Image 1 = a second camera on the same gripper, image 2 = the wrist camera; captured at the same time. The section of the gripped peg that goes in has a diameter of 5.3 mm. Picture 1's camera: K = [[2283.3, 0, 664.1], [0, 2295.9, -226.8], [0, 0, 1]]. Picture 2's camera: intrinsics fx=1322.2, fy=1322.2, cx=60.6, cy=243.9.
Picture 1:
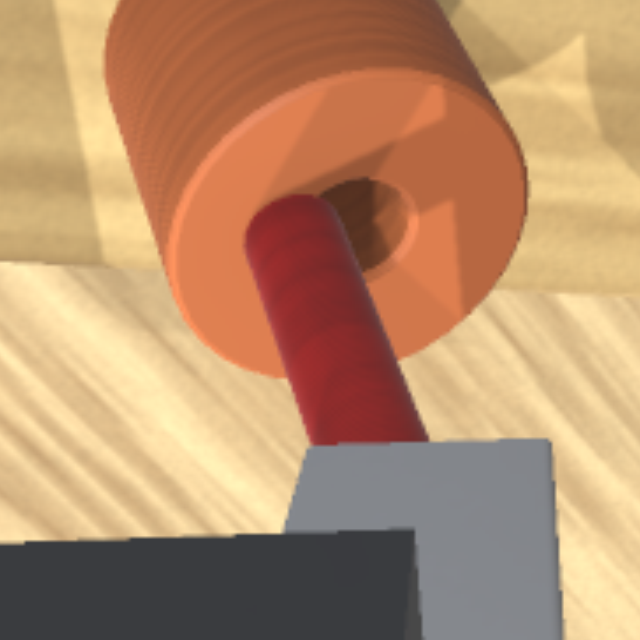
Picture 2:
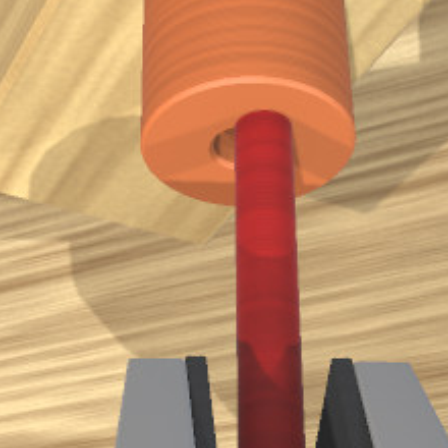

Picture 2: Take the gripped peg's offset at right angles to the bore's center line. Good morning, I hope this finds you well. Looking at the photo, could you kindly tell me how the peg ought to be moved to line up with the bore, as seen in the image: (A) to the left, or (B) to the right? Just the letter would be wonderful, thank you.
A
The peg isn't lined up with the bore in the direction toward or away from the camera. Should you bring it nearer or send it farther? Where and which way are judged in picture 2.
Farther
